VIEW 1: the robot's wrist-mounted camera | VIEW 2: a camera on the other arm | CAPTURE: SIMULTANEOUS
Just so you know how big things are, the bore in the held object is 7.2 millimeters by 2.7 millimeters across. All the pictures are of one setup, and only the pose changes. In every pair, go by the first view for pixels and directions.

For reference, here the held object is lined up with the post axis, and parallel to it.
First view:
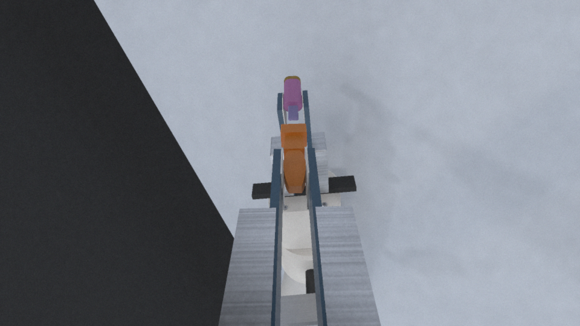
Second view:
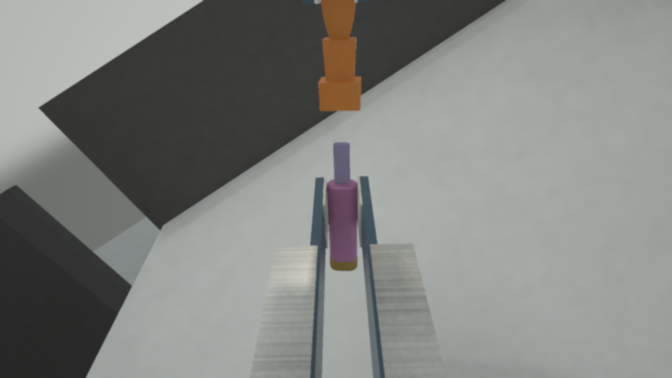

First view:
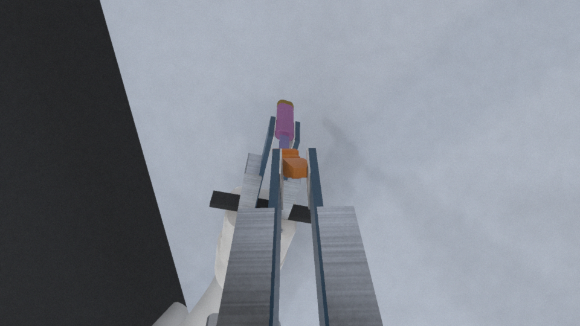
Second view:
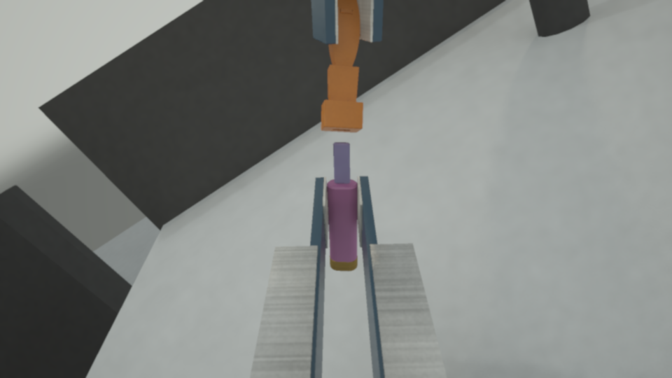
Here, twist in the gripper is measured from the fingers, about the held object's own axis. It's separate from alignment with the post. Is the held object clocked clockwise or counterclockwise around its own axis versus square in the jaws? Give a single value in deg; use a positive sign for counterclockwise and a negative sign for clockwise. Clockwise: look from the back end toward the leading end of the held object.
-2.7

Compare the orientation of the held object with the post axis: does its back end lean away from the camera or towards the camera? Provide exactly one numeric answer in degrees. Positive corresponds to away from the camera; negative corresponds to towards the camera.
-28.9

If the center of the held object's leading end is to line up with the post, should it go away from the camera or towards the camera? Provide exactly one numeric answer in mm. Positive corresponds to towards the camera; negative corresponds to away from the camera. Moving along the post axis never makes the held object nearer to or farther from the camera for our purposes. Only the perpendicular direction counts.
-0.1

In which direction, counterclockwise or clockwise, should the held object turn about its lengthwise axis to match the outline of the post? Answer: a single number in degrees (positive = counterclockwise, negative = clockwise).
-14.5
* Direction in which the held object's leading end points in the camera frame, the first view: [-0.16, -0.16, 0.97]

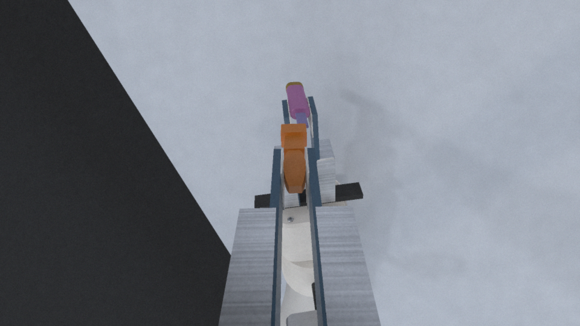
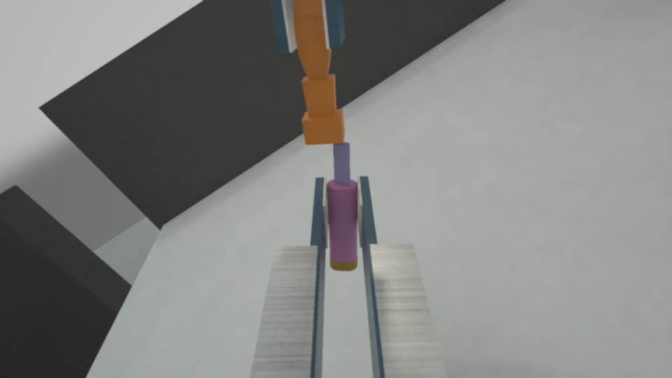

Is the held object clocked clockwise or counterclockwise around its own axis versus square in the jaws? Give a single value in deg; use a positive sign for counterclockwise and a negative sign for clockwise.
0.0

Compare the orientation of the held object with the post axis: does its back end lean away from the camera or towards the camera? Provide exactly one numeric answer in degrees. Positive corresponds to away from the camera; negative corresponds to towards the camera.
0.3

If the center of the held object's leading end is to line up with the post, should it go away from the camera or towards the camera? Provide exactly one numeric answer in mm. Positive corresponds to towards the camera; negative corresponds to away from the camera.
0.0

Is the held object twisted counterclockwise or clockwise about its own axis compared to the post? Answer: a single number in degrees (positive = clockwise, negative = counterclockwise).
0.0
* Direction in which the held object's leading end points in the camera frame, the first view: [0.00, -0.60, 0.80]

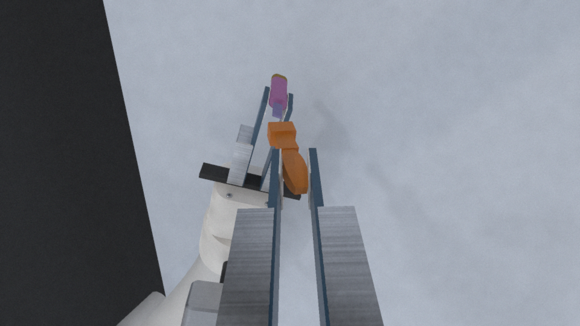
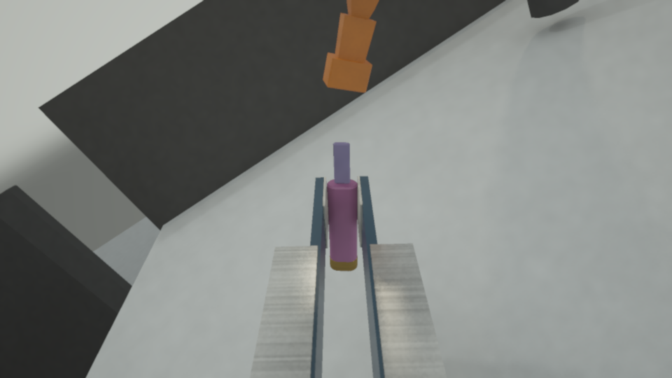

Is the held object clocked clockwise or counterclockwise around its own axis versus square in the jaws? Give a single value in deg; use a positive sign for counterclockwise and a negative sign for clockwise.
-7.8

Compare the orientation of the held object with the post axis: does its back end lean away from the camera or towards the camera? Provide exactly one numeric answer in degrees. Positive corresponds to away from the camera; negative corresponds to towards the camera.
2.6

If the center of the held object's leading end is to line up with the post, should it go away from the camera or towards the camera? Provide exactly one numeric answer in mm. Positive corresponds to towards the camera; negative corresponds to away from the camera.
-3.2

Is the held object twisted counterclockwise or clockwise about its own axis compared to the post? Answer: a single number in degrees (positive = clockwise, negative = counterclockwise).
-16.1
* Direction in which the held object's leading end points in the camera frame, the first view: [-0.22, -0.63, 0.74]
